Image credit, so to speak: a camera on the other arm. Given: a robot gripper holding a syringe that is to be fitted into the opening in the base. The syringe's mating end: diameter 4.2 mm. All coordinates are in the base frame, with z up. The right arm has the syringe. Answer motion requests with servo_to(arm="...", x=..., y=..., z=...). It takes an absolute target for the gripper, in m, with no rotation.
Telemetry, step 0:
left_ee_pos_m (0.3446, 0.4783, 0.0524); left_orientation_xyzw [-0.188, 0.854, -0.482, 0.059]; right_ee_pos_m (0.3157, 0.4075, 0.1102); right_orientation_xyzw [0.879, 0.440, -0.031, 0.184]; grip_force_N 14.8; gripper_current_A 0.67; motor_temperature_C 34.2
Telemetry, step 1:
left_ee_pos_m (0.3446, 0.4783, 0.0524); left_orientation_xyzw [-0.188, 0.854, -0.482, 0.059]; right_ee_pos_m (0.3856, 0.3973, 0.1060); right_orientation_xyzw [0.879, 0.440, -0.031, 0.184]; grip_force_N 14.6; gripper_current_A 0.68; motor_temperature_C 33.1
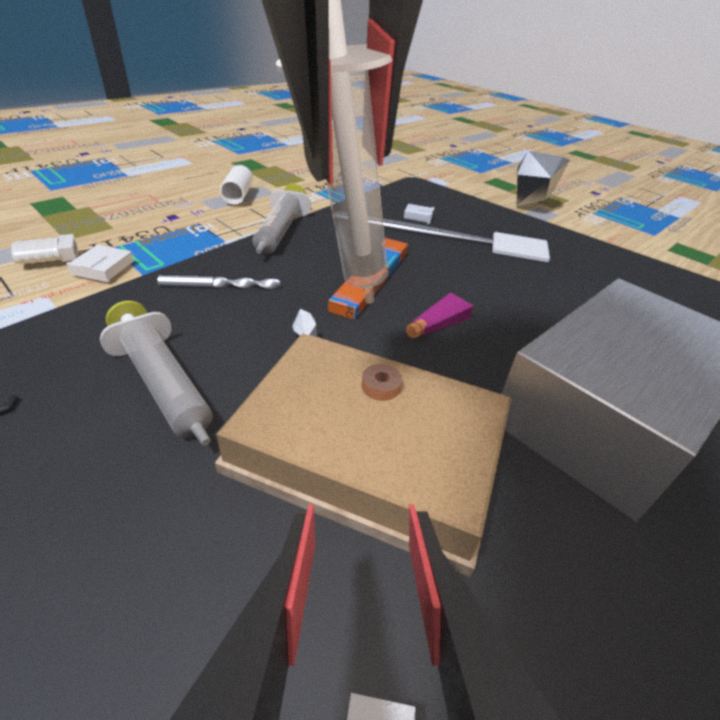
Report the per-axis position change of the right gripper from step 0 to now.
(0.0699, -0.0102, -0.0042)
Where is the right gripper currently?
(0.3856, 0.3973, 0.1060)
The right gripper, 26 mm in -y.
servo_to(arm="right", x=0.3856, y=0.3713, z=0.1060)
